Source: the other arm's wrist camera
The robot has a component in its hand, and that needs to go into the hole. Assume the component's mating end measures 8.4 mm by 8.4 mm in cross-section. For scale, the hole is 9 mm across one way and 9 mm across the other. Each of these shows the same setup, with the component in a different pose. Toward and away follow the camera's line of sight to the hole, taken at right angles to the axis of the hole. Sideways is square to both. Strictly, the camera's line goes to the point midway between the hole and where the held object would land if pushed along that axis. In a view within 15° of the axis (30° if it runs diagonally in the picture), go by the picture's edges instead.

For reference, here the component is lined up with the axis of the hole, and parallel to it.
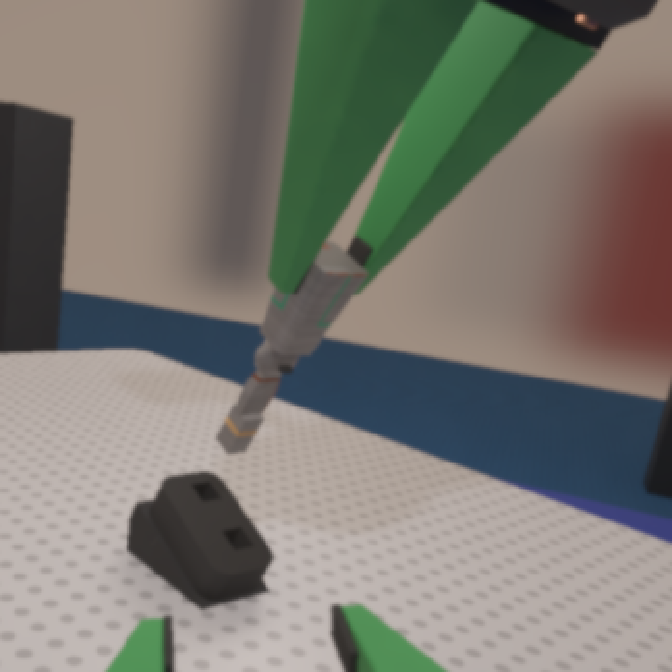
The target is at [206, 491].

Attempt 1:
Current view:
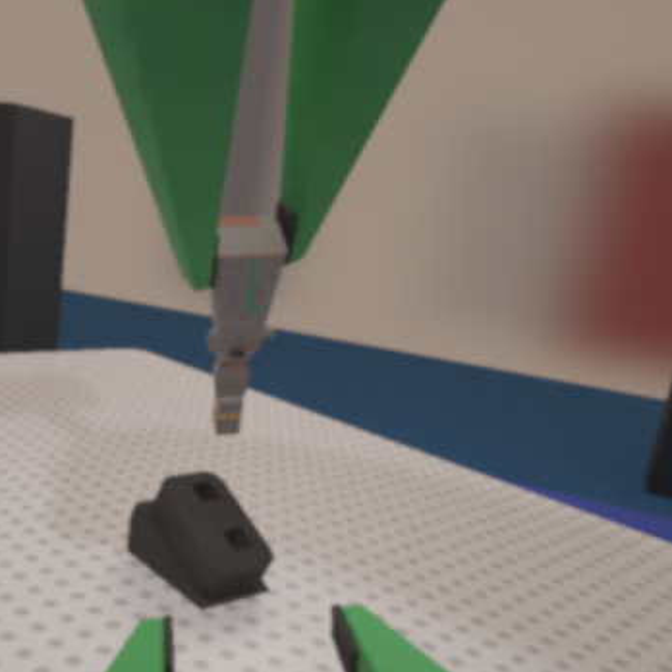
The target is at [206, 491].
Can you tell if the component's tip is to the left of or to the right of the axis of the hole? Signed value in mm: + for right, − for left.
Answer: -4.7
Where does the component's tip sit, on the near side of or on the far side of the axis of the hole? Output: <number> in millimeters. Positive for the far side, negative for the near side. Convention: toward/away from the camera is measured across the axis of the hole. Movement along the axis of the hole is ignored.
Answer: -1.9
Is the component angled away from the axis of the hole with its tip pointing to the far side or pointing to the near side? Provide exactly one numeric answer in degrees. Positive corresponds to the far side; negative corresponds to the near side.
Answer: 15.3
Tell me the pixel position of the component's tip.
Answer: [225, 426]
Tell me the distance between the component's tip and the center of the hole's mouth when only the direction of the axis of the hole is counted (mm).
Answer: 31.1 mm

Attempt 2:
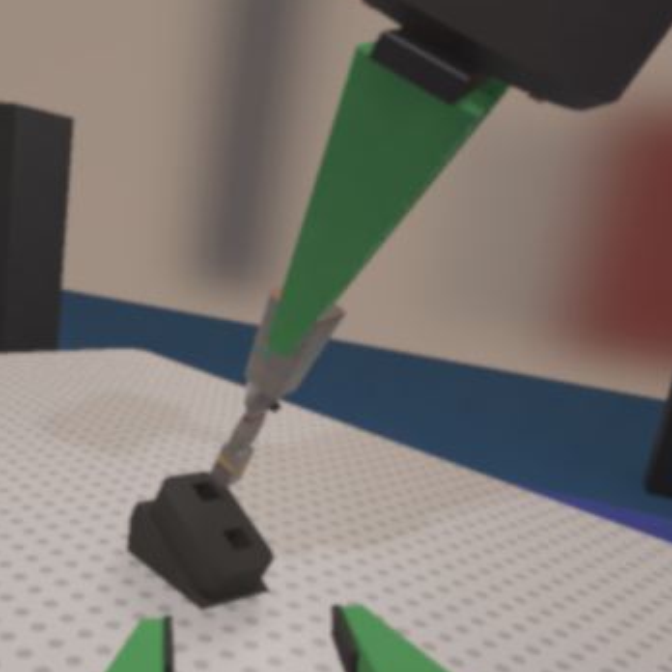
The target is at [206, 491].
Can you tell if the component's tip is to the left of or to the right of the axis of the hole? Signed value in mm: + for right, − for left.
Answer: 3.5
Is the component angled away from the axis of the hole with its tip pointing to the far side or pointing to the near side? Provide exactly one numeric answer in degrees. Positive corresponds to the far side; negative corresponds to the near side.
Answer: 2.4
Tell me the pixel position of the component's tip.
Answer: [224, 478]
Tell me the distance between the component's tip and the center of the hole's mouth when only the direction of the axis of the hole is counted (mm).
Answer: 8.4 mm

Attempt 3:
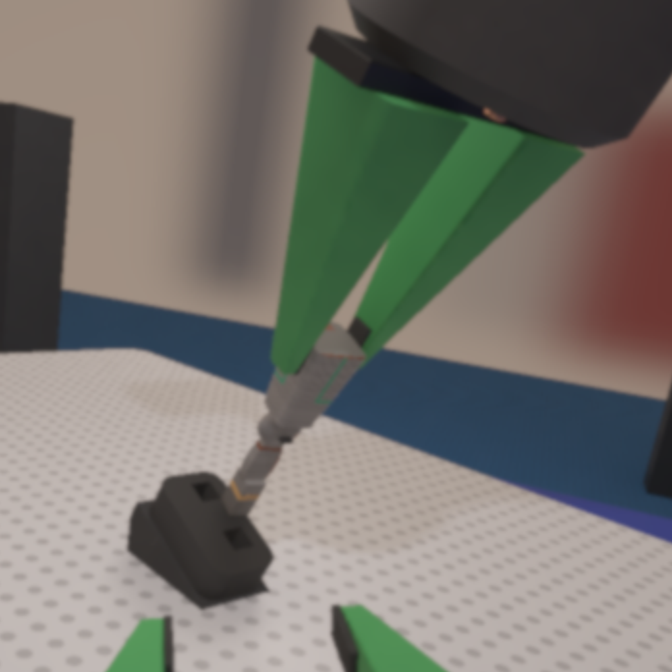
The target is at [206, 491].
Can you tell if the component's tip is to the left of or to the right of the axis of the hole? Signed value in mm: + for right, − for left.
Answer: 11.9
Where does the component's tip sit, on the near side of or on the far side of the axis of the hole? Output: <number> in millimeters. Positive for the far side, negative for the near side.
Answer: -1.0
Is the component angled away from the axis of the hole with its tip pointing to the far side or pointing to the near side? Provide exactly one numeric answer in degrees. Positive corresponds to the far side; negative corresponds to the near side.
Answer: 0.0
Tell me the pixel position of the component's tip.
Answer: [234, 507]
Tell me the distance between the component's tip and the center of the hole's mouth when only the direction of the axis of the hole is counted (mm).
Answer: 0.7 mm
